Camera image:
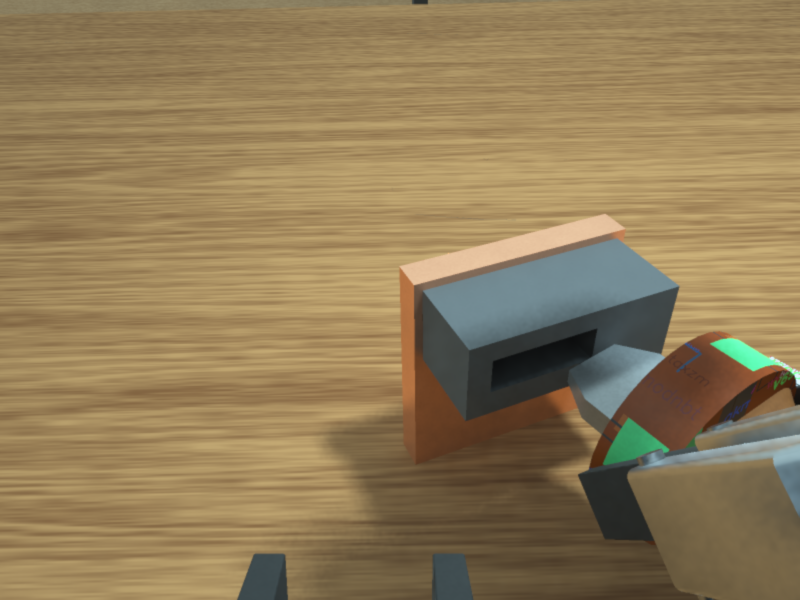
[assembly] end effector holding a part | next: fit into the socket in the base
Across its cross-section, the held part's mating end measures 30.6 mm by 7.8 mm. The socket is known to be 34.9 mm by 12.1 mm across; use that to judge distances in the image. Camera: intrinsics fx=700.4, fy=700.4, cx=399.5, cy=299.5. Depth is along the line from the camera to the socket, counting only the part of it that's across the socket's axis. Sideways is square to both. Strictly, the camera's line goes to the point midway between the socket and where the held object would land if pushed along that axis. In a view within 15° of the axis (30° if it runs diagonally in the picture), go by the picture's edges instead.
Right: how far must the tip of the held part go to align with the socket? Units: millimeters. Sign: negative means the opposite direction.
-9.5
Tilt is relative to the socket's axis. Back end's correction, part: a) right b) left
b
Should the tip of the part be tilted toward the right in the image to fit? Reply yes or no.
yes
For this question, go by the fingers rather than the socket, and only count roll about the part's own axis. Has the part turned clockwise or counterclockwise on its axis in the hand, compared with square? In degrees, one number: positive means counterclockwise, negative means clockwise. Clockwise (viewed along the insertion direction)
-0.1
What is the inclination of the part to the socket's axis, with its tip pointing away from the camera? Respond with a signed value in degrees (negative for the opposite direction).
-7.0
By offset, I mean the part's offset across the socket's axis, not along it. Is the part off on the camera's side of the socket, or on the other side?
the other side
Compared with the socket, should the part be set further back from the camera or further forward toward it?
Further forward
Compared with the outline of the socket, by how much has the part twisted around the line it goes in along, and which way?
Anticlockwise, 2.0°.
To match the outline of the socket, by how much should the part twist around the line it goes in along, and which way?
Clockwise, 2.0°.
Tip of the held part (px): x=591, y=362
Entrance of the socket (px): x=544, y=360
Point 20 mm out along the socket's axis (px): x=585, y=405
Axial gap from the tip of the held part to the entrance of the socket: 1.9 mm
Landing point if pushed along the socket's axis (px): x=587, y=358
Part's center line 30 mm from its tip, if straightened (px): x=658, y=430
